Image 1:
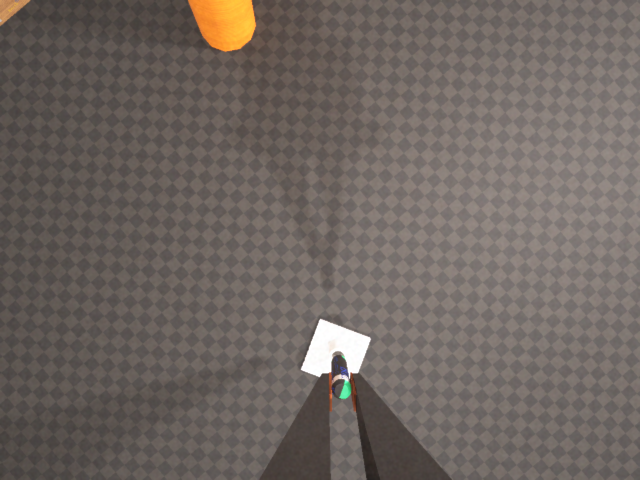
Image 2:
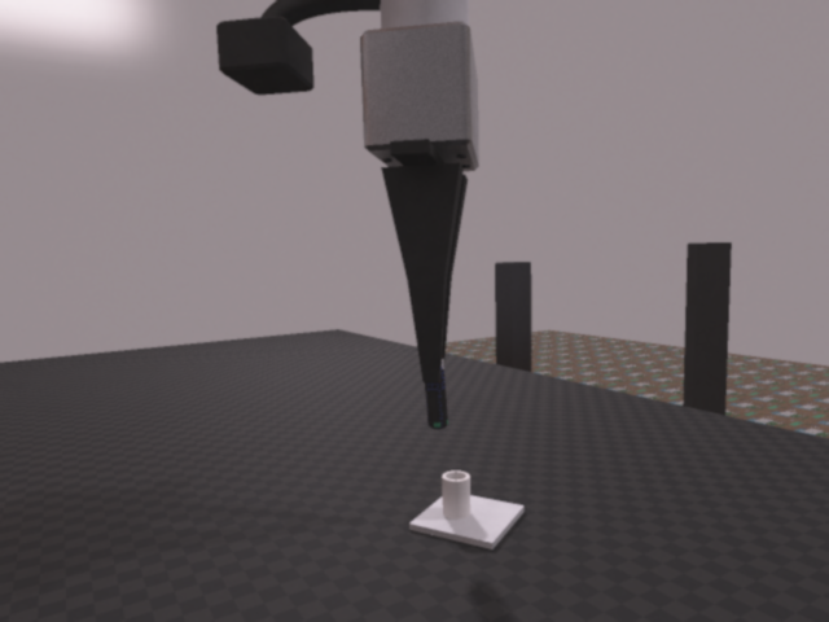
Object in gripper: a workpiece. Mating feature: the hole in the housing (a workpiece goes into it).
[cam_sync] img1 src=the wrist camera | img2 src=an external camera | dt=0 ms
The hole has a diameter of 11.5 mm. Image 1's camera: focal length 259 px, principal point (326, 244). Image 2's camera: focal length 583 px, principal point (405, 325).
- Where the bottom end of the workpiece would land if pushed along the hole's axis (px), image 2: (439, 475)
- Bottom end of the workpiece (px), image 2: (438, 427)
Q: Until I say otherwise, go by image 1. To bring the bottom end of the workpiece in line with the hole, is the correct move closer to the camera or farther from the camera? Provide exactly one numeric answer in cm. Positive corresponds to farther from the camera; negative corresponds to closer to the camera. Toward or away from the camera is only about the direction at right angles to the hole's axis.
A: 0.90
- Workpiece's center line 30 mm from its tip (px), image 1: (340, 382)
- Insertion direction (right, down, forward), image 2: [0.03, 0.99, 0.12]
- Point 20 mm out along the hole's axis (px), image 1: (339, 369)
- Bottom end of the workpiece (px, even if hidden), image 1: (338, 362)
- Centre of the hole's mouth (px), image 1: (338, 357)
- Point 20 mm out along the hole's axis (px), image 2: (455, 440)
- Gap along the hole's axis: 2.74 cm
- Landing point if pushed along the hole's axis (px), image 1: (337, 346)
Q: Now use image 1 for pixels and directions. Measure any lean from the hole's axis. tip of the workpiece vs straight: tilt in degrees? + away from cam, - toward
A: +3°
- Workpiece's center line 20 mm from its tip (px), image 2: (435, 391)
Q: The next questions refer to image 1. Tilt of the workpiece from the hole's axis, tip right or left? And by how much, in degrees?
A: 0°
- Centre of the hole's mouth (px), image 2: (455, 475)
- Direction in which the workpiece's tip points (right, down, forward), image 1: [0.01, 0.06, 1.00]
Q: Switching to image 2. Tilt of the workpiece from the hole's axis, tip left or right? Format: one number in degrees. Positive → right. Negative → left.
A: 3
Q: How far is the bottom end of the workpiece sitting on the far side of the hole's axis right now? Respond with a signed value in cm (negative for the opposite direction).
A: 0.03
